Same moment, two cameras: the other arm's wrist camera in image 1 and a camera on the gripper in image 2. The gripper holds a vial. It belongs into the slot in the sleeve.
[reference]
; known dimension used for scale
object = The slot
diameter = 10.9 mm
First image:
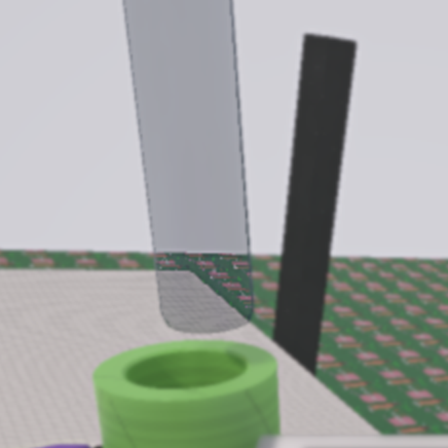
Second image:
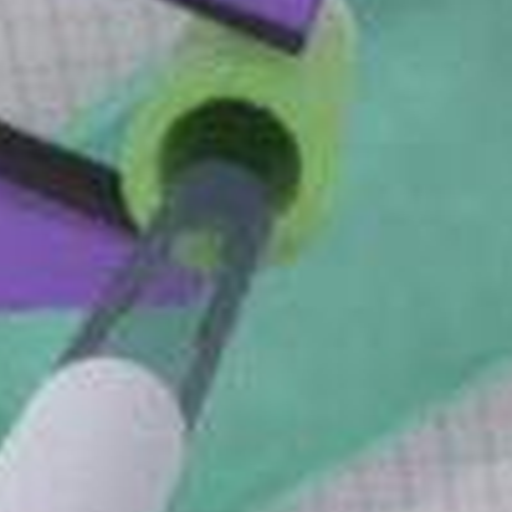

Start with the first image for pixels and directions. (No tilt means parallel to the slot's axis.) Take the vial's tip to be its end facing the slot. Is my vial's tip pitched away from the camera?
Yes.
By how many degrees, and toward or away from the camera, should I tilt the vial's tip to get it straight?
2 degrees, toward the camera.
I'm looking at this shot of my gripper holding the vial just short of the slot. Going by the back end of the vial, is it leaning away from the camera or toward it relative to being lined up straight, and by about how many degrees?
Toward the camera, 2°
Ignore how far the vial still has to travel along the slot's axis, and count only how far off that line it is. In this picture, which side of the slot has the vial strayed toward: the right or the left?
It has strayed toward the right.
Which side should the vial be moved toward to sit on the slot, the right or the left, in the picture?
left
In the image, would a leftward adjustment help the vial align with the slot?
Yes
